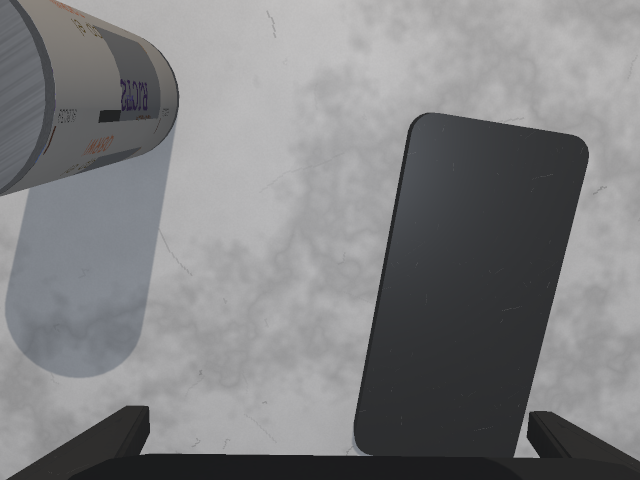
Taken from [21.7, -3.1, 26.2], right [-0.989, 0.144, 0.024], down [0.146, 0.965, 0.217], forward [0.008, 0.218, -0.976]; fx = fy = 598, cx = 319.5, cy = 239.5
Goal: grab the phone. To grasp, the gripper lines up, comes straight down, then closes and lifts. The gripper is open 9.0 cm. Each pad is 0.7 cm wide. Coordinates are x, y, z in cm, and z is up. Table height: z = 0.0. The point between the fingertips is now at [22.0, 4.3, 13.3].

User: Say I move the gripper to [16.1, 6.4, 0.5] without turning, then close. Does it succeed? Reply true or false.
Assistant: true
